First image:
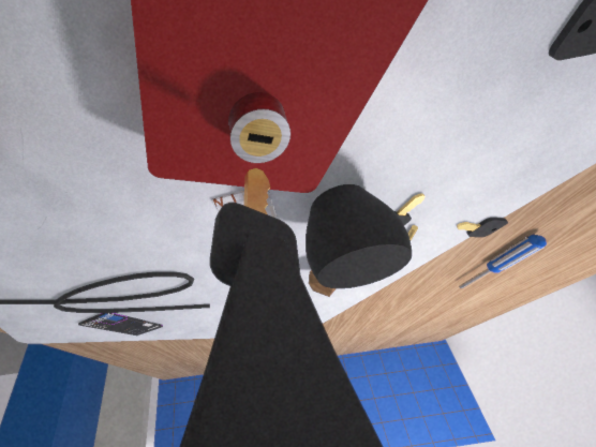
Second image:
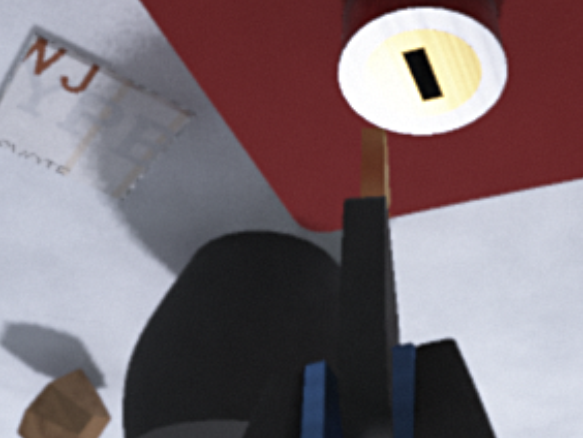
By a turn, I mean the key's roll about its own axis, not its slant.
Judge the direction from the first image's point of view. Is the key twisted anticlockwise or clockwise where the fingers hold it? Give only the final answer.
clockwise
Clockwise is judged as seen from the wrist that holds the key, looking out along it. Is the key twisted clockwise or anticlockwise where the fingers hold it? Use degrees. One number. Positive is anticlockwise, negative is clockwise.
-15
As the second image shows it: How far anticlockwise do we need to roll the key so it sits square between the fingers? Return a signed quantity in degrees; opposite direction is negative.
15
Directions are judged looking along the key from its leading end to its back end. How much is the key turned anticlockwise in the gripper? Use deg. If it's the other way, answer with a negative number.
15
